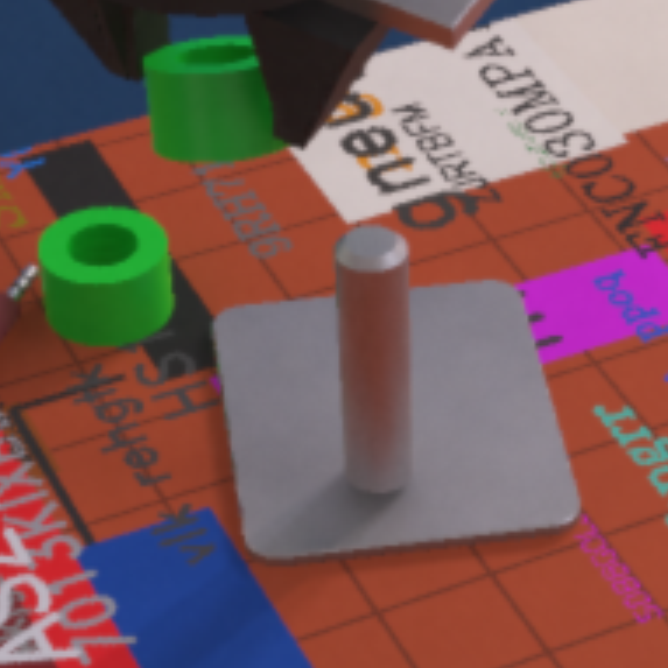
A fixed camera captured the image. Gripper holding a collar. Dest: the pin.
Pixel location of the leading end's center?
(225, 143)

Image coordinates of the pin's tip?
(370, 241)

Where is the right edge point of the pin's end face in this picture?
(397, 239)

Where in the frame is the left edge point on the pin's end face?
(343, 242)

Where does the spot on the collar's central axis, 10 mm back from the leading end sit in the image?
(220, 92)

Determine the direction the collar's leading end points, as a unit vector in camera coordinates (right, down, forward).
[0.06, 0.92, 0.38]

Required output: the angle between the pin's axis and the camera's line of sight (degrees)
54

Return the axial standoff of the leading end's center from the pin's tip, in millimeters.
12

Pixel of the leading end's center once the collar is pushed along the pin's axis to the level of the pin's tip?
(229, 193)

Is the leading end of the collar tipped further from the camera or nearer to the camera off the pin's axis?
Nearer

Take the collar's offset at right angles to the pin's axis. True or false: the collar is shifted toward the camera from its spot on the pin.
False

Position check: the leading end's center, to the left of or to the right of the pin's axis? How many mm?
27 mm left
